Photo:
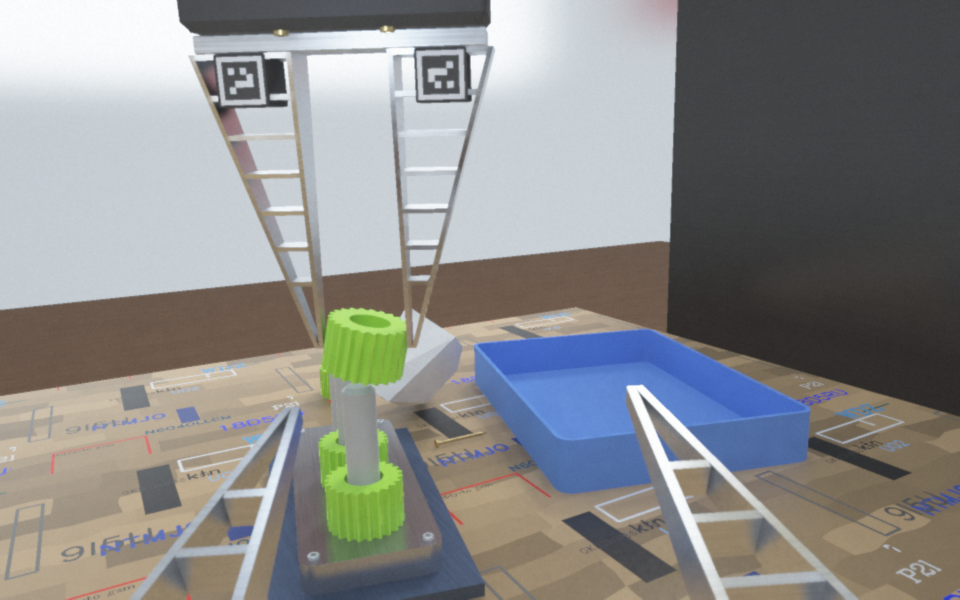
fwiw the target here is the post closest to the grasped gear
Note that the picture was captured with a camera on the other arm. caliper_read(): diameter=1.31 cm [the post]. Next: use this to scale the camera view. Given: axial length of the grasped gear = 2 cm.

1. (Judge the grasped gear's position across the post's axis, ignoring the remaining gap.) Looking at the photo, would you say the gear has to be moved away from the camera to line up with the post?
Yes
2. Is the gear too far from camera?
No
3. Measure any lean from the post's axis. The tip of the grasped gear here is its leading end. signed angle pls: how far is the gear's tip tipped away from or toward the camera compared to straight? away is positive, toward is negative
+4°
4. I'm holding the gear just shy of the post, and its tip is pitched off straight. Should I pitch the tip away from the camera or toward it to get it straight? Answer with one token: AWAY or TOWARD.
TOWARD
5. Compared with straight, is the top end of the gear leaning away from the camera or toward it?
Toward
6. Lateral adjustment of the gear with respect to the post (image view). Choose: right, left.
Left
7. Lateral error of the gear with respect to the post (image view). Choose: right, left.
Right
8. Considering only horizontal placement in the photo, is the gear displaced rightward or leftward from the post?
It's displaced rightward.
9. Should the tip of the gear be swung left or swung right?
It should be swung right.
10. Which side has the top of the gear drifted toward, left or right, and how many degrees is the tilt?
Right, 12°
